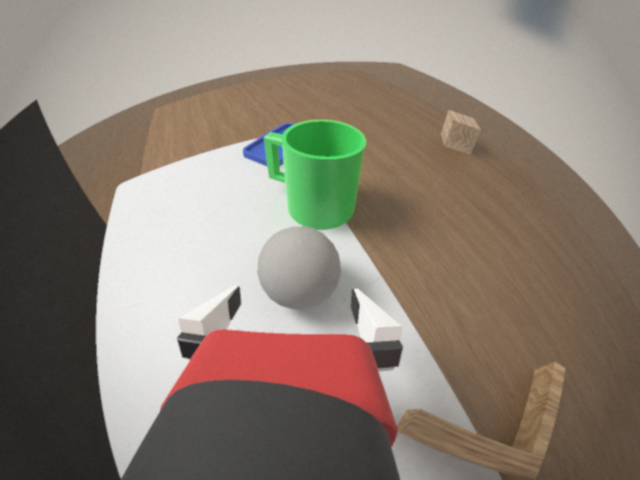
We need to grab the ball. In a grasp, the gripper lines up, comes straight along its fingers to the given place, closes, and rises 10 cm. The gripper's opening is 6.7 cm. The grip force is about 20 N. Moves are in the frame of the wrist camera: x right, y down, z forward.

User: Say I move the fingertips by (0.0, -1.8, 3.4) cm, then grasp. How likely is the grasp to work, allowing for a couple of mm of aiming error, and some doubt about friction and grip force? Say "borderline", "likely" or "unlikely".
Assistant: borderline

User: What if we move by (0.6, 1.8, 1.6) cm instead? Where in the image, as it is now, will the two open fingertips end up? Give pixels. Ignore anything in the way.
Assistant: (257, 315) and (356, 317)

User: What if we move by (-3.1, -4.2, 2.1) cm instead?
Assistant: (208, 228) and (301, 229)

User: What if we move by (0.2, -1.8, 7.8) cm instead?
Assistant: (269, 257) and (343, 258)

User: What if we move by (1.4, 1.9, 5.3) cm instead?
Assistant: (277, 304) and (359, 305)
